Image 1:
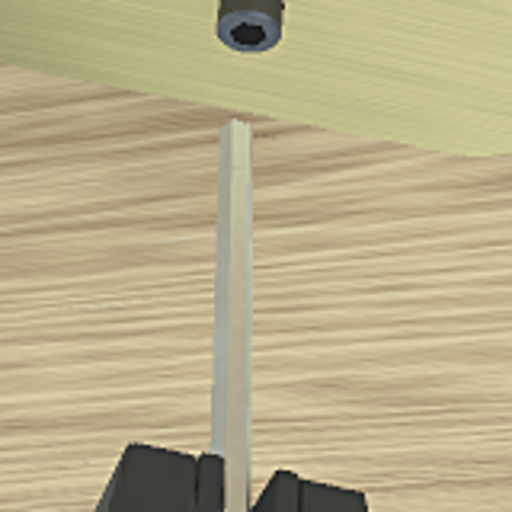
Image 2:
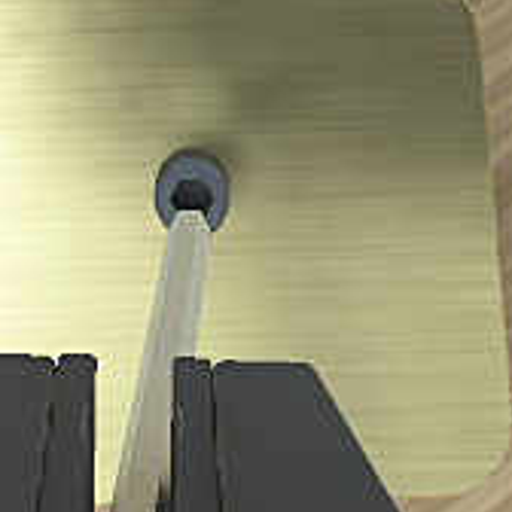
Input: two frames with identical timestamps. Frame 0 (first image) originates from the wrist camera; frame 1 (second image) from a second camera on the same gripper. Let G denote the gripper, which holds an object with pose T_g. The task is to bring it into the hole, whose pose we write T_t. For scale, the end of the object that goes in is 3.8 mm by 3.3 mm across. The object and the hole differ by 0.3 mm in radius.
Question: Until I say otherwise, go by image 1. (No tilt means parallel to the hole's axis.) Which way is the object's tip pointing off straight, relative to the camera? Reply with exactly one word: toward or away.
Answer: away
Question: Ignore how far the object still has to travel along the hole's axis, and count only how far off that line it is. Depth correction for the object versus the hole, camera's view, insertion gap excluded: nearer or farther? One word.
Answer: nearer
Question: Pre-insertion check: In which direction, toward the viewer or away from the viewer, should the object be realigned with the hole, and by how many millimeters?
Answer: Toward the viewer, 1.1 mm
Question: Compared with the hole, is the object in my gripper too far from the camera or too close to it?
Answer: It's too far from the camera.
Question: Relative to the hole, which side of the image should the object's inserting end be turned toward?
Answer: Right
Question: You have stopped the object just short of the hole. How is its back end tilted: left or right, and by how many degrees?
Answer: Right, 4°
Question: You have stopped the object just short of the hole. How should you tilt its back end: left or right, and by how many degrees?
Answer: Left, 4°
